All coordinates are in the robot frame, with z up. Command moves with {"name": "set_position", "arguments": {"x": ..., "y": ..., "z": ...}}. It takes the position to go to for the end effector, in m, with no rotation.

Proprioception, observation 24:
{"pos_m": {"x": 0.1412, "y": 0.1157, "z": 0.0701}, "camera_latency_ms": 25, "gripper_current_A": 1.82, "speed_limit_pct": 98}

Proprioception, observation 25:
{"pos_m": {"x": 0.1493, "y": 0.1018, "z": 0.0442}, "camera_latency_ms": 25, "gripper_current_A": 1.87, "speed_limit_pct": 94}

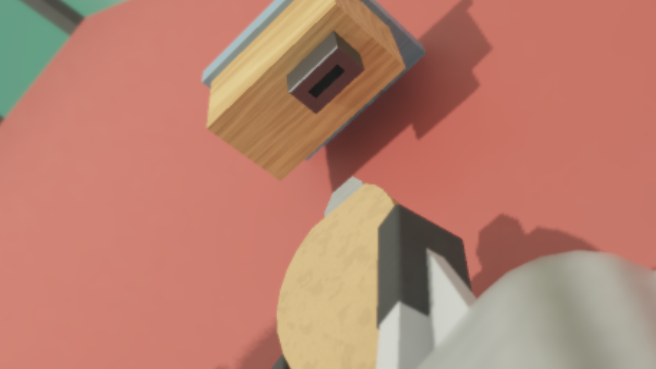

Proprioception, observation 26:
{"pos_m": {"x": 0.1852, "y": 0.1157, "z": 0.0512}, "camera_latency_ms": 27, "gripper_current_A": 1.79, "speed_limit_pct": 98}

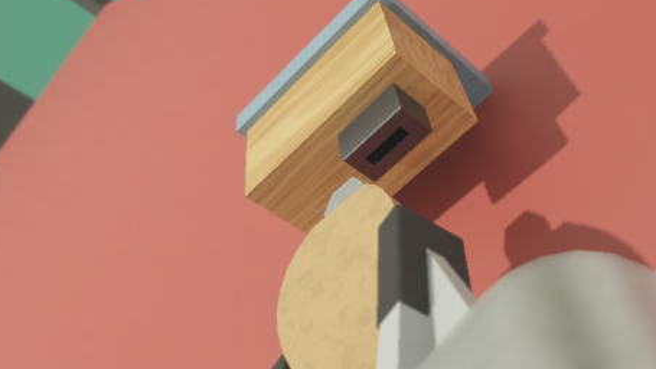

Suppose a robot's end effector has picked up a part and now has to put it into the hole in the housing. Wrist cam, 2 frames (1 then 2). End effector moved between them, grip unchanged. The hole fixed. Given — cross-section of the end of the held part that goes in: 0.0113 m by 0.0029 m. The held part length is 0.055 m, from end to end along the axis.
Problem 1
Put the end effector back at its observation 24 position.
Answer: {"name": "set_position", "arguments": {"x": 0.1412, "y": 0.1157, "z": 0.0701}}
